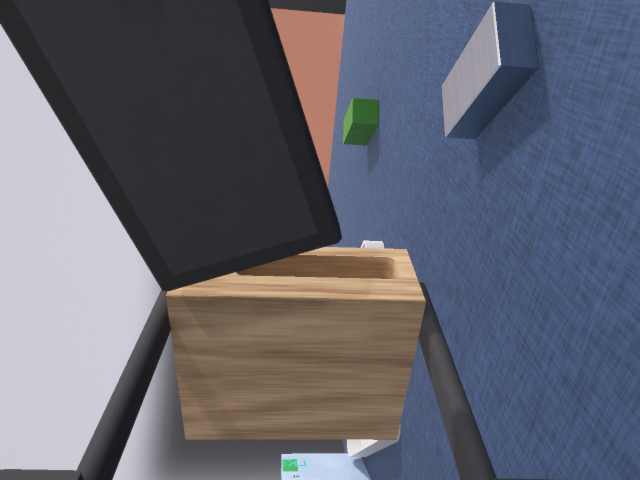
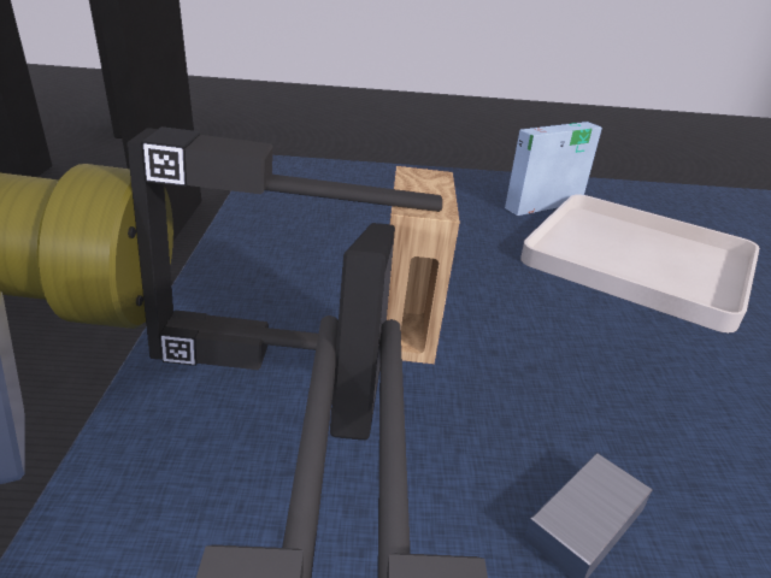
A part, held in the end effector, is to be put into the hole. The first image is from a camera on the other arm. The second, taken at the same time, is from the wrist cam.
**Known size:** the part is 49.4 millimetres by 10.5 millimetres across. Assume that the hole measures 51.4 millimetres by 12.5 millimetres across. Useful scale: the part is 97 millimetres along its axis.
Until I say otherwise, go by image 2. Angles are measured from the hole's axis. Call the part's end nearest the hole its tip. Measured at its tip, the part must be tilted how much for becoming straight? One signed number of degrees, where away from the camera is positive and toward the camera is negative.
-20°

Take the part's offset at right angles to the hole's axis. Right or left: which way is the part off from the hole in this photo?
It's off to the left.

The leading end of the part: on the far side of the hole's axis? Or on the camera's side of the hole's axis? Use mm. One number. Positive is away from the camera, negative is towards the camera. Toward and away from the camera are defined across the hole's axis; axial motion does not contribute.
-20.0

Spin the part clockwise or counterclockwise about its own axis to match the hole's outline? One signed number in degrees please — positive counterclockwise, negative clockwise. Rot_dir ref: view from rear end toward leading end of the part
-1

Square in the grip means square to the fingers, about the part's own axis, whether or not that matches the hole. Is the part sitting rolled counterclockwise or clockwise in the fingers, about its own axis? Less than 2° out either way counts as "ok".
ok
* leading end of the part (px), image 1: (252, 258)
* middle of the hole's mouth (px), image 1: (317, 265)
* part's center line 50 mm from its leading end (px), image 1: (168, 73)
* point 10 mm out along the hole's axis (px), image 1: (319, 238)
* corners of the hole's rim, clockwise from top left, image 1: (238, 253), (394, 257), (401, 279), (234, 275)
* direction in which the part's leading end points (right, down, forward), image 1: [0.28, 0.80, 0.52]
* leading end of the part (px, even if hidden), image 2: (377, 282)
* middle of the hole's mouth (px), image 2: (417, 307)
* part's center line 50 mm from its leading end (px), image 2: (369, 308)
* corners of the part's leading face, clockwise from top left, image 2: (372, 224), (392, 226), (382, 338), (362, 336)
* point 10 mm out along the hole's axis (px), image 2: (417, 319)
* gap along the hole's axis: 14.8 mm
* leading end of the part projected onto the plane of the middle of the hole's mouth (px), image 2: (379, 266)
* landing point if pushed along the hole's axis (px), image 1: (253, 302)
